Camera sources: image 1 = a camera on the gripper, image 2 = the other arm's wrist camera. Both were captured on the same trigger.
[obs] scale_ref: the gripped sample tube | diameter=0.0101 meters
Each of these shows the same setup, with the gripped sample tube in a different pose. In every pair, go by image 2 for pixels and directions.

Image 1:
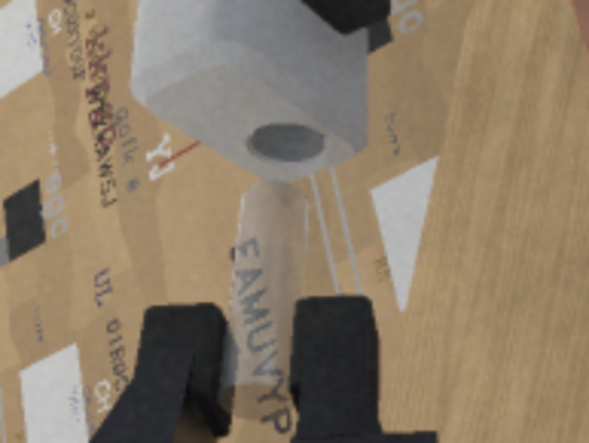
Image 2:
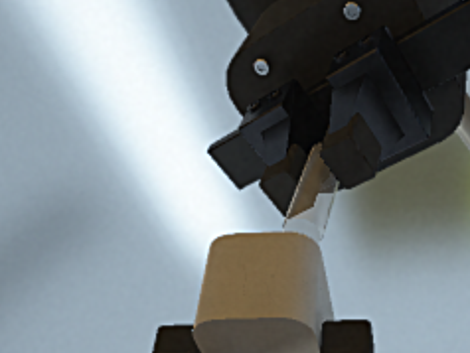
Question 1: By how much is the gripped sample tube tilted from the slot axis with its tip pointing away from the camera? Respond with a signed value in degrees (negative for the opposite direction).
-9

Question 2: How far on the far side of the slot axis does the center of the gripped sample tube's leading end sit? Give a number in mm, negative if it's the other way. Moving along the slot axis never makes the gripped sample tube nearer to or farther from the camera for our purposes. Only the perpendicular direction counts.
5

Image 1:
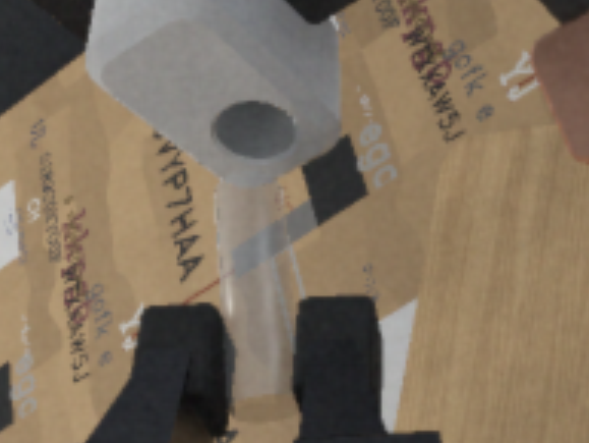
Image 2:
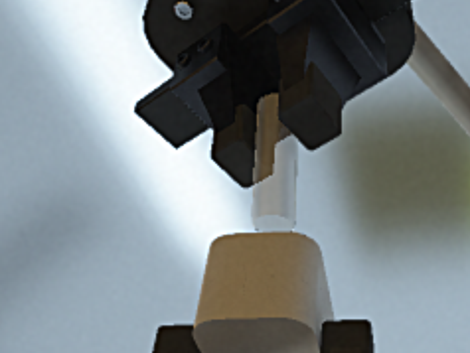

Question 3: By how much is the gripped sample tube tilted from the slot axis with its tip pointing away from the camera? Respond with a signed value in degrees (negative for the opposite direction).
9

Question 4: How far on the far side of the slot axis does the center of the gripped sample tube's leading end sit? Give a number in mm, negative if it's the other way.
0

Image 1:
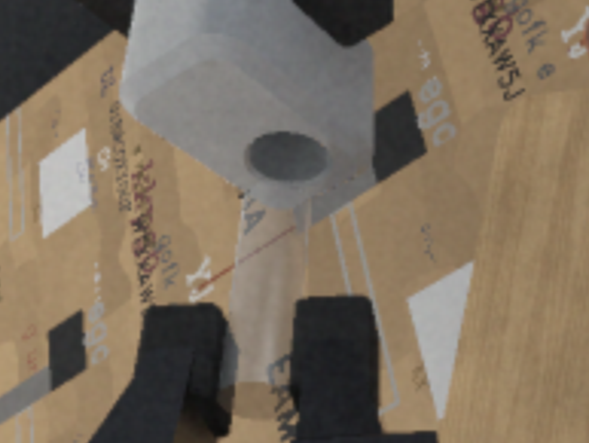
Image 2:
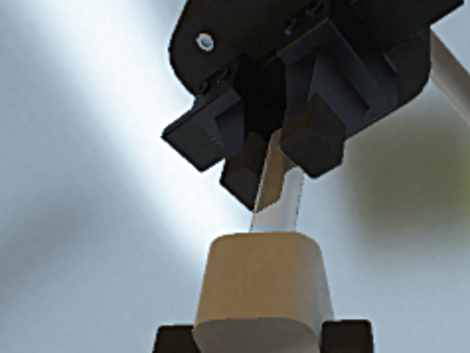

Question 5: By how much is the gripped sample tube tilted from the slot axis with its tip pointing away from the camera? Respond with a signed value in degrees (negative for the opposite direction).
-3

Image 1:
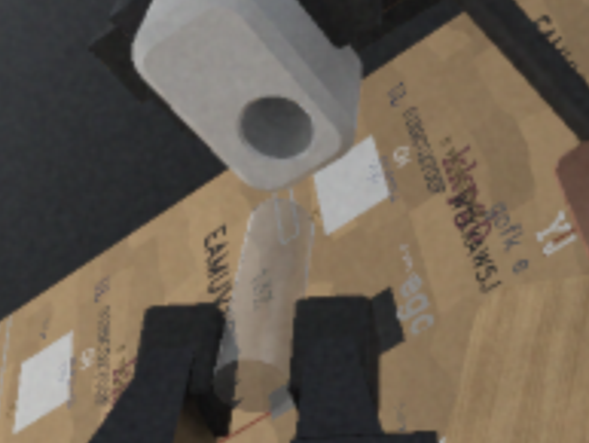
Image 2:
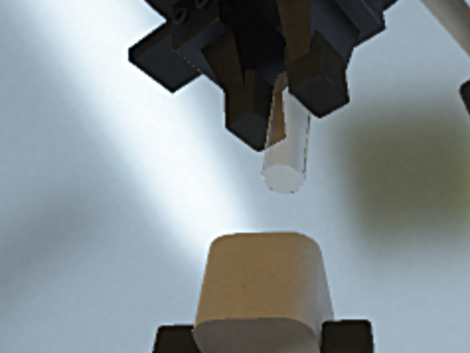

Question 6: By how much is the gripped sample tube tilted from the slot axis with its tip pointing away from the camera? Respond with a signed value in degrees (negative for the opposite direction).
0

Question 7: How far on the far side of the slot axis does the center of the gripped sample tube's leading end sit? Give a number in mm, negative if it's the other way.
-4

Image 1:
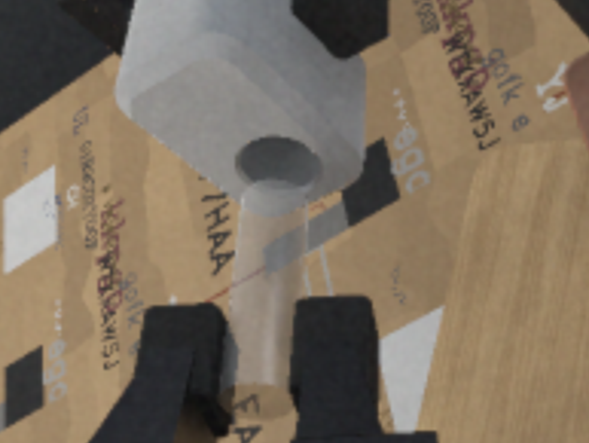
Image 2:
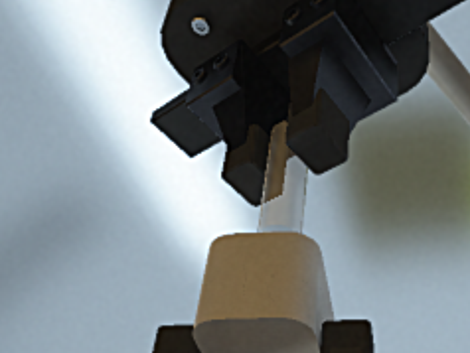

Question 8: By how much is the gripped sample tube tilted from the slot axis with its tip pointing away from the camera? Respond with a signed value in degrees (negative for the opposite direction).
0

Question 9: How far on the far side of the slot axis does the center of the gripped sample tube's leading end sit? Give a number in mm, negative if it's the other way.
0

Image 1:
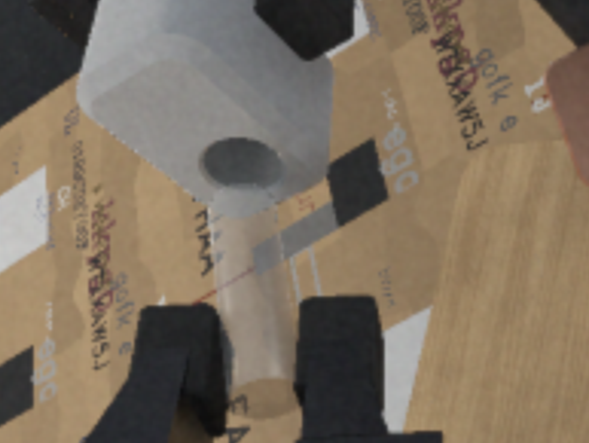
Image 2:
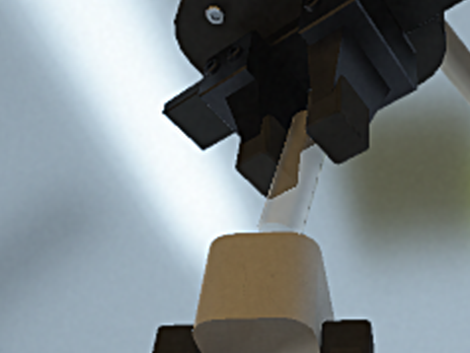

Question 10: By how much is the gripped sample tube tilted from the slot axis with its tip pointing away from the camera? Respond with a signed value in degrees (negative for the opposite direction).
7

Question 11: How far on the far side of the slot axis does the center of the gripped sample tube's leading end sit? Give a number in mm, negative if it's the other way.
-1
